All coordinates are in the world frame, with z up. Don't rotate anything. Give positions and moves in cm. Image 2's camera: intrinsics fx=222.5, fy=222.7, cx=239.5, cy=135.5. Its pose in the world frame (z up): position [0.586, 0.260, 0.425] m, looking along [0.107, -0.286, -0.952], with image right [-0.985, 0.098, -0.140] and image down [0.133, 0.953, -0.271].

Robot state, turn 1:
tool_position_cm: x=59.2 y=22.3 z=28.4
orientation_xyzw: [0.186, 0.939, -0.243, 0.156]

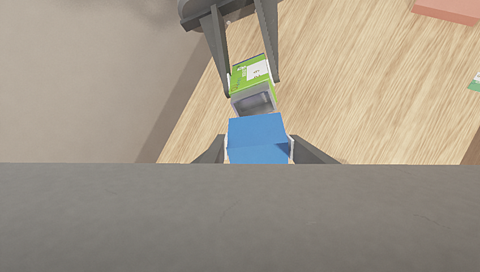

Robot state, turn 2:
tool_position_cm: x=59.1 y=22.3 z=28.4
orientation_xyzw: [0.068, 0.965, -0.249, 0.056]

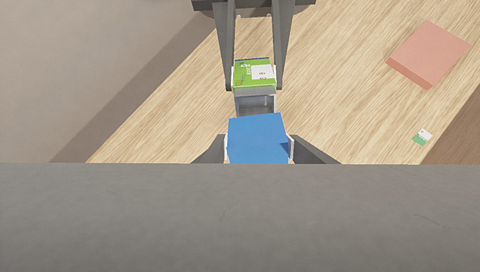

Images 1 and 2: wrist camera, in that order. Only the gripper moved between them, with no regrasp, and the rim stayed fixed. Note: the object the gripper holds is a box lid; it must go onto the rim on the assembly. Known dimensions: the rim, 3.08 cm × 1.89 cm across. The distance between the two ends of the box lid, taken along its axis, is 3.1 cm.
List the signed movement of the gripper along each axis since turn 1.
x=-0.1 y=0.0 z=0.0
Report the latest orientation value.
[0.068, 0.965, -0.249, 0.056]
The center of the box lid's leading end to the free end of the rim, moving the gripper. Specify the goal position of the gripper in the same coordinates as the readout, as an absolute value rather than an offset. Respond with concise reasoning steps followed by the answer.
Now at x=59.1 y=22.3 z=28.4
Move by x=-0.2 y=-2.0 z=-0.9
x: 59.1 - 0.2 = 58.9
y: 22.3 - 2.0 = 20.3
z: 28.4 - 0.9 = 27.5
=> x=58.9 y=20.3 z=27.5
